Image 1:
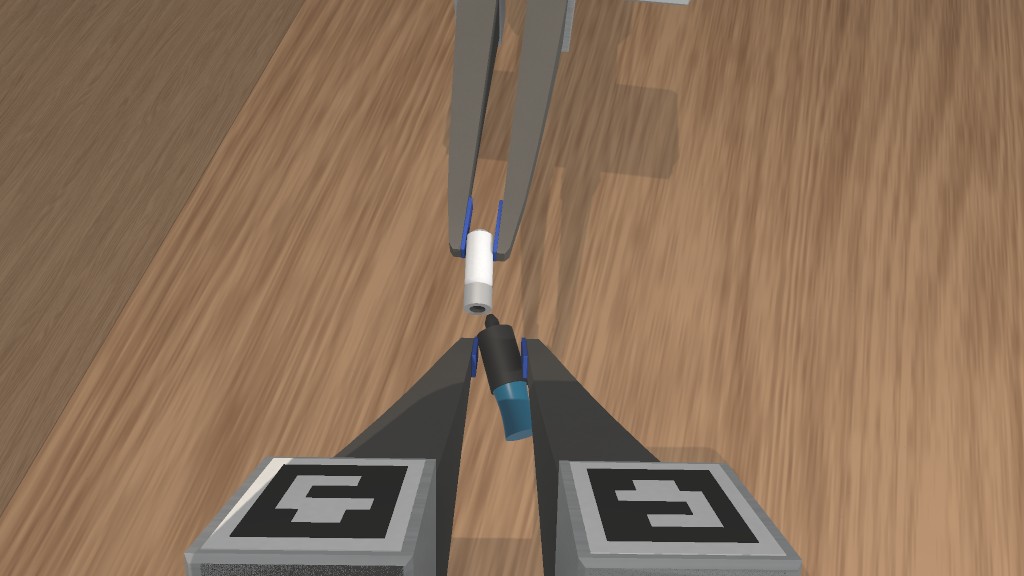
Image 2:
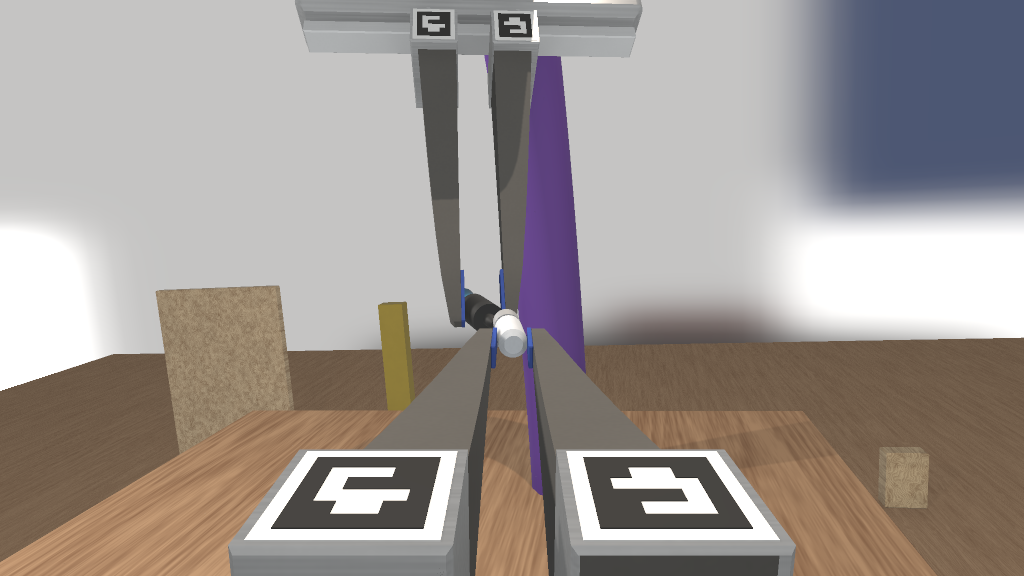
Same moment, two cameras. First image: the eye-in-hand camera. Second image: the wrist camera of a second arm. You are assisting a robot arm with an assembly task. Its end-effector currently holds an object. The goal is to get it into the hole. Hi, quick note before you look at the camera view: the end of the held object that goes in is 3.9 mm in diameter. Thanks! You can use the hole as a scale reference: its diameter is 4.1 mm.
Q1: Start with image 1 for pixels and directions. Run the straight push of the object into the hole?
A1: No. Swing the object's rear end 16° to the left, pivoting on its tip. Move the object 3.4 mm to the left and 0.8 mm nearer to the camera. Then push it straight in.
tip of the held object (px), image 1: x=489, y=315
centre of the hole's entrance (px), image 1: x=477, y=309
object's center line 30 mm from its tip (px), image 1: x=519, y=421
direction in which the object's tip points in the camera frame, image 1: [-0.26, -0.86, 0.43]
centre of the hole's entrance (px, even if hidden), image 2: x=506, y=321
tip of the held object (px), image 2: x=494, y=323
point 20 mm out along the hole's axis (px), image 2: x=501, y=306
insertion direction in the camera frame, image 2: [0.09, 0.20, -0.98]
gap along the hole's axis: 1.4 mm
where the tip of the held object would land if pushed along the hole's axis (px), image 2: x=494, y=324
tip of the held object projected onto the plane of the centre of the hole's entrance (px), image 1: x=489, y=310
